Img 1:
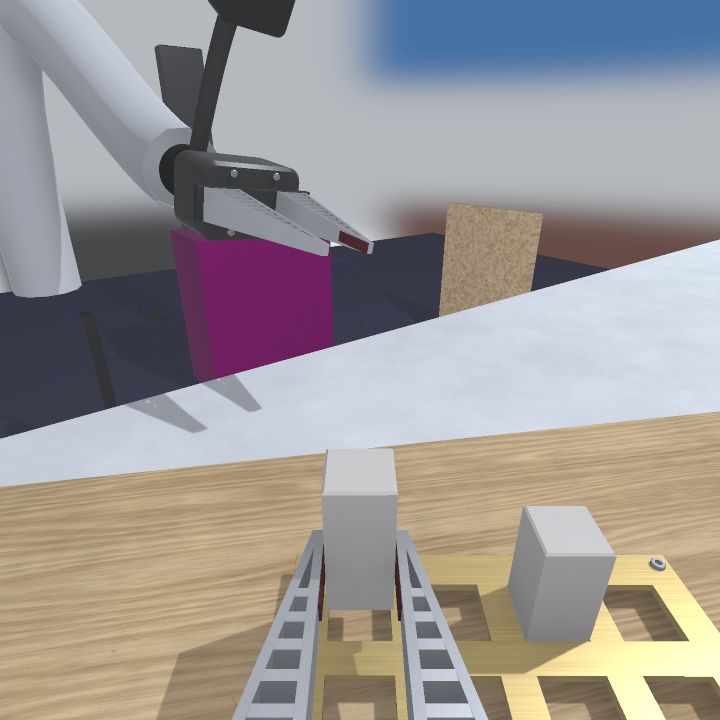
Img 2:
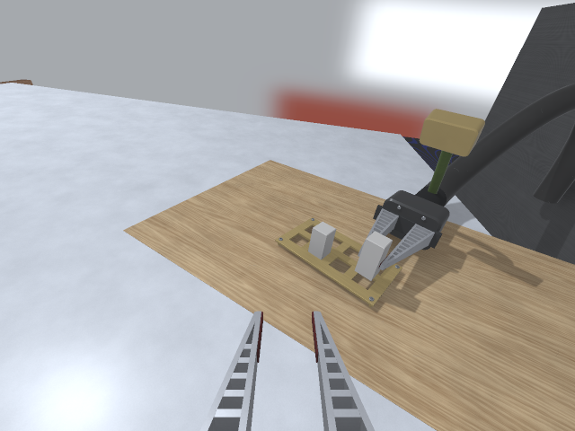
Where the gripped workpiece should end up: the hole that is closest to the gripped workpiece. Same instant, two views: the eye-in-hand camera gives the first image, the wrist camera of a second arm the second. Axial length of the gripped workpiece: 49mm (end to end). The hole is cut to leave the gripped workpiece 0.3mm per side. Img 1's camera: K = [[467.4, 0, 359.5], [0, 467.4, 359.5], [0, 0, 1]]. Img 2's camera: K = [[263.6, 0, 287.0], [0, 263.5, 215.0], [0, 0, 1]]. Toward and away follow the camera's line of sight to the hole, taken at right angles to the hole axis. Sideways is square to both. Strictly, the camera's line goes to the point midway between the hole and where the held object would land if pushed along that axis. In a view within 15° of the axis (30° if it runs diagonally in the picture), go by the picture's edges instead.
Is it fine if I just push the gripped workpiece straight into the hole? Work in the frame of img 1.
Yes. It's lined up and straight, so guide it straight in.
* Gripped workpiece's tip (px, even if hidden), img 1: (360, 582)
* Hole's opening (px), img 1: (359, 611)
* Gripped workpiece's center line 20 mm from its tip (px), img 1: (359, 540)
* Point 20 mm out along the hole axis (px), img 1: (360, 571)
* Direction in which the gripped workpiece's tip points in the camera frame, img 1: [0.00, 0.90, 0.43]
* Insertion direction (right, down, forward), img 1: [0.00, 0.91, 0.42]
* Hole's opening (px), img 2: (363, 279)
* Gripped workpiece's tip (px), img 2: (366, 271)
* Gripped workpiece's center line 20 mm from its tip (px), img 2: (371, 259)
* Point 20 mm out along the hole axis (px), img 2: (368, 267)
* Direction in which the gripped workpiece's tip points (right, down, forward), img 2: [-0.11, 0.83, 0.55]
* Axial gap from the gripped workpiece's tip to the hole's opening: 14 mm
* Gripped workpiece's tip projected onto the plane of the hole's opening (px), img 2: (363, 279)
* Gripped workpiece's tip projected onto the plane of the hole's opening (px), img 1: (360, 610)
